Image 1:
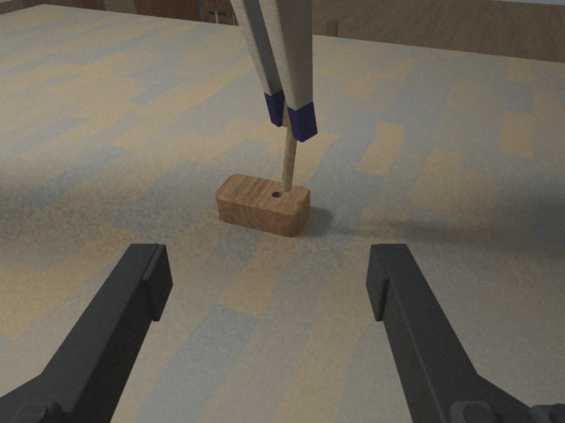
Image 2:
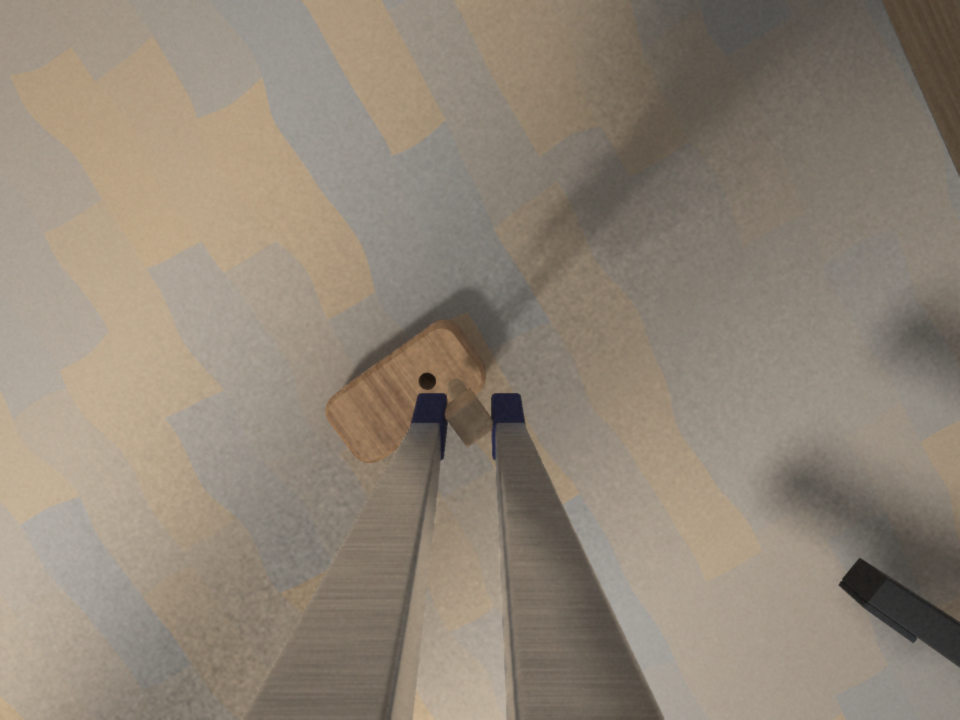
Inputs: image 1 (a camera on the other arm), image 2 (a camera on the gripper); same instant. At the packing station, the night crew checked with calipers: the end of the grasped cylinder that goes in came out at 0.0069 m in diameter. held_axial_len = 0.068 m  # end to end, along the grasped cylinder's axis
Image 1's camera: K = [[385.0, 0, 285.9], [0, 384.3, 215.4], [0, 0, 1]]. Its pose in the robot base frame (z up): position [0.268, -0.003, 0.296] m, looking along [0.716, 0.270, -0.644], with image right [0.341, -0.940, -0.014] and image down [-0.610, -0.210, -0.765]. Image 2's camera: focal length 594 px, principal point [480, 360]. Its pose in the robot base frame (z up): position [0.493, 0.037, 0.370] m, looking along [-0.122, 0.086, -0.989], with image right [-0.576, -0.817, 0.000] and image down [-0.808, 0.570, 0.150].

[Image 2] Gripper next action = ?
Tilt the grasped cylinder's back end 6° to the left and 3° toward the bottom of the picture, pivoting on its leading end. Shift the grasped cylinder 1.2 cm to the left. Then guide it straight in.
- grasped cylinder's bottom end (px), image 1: [286, 189]
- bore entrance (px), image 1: [276, 194]
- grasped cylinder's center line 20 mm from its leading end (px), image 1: [288, 164]
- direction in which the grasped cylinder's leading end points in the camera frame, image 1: [-0.09, 0.73, 0.68]
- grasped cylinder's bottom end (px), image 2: [455, 387]
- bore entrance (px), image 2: [427, 381]
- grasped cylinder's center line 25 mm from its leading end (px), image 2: [460, 397]
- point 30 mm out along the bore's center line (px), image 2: [419, 396]
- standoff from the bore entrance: 1.2 cm
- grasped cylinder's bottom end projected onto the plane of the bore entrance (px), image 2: [457, 381]
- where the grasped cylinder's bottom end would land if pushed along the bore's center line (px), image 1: [286, 203]

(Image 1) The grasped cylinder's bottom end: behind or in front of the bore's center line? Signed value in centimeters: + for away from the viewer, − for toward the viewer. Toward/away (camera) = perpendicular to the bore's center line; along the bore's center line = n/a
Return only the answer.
-1.0

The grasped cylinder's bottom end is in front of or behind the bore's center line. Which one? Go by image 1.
in front
